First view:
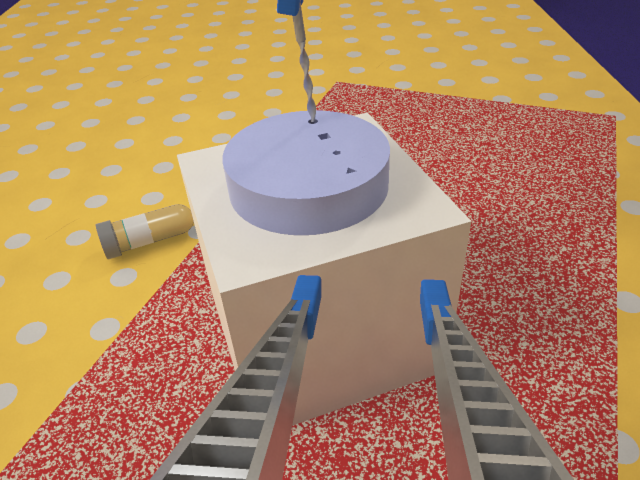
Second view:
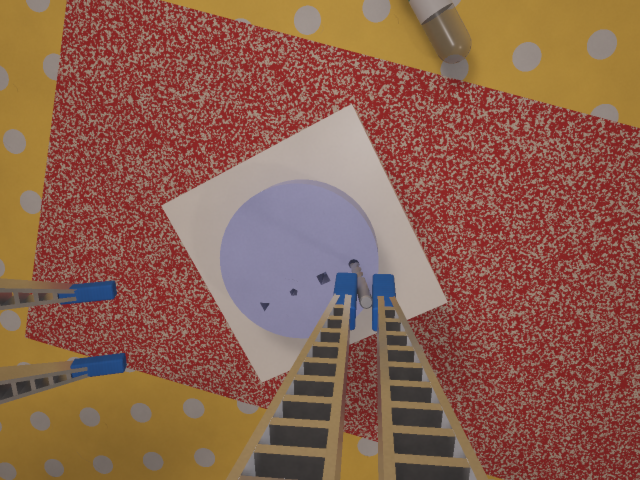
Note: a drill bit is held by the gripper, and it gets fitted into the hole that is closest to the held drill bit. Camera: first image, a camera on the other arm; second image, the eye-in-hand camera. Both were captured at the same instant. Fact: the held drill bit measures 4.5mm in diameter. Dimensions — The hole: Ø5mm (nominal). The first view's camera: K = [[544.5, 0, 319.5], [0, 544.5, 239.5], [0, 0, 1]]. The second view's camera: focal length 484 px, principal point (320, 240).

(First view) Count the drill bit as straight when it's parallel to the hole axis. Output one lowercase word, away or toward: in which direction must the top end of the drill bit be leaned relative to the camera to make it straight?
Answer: toward
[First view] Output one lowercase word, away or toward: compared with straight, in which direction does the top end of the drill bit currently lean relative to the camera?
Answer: away
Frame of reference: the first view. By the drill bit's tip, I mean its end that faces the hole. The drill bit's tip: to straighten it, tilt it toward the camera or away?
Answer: Away, by 6°.
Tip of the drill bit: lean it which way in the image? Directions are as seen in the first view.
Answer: Left
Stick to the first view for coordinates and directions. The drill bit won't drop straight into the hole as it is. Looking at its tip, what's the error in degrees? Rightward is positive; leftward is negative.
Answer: +5°
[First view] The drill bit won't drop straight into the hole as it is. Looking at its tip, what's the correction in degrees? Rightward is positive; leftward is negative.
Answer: -5°
